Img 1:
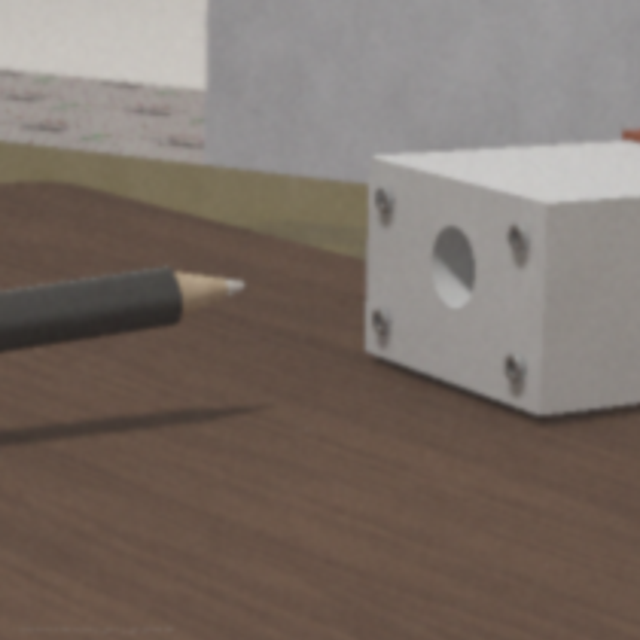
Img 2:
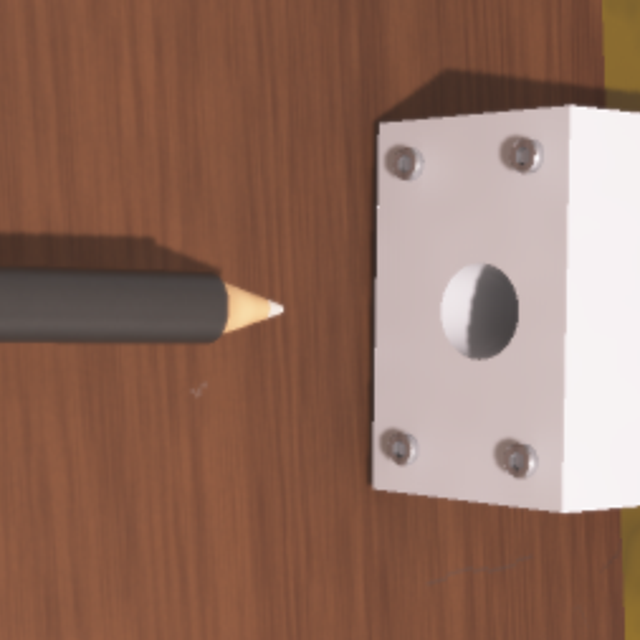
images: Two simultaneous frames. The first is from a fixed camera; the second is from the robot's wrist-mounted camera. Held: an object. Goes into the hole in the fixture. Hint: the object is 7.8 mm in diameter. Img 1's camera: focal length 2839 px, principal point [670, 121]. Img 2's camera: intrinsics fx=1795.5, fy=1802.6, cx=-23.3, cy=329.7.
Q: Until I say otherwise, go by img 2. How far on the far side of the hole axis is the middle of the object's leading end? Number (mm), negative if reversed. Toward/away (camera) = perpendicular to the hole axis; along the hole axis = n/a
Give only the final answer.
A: 0.1
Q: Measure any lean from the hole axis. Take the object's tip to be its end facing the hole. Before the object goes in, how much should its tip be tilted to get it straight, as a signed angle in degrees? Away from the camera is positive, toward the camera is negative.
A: +3°
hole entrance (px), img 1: [453, 266]
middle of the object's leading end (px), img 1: [242, 285]
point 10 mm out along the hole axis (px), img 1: [391, 271]
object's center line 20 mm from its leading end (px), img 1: [103, 306]
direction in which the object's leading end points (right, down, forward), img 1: [0.81, -0.10, 0.58]
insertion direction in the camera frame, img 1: [0.81, -0.04, 0.59]
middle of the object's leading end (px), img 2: [281, 309]
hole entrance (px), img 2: [479, 311]
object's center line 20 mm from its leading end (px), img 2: [135, 306]
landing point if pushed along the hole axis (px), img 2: [478, 311]
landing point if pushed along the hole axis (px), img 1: [453, 267]
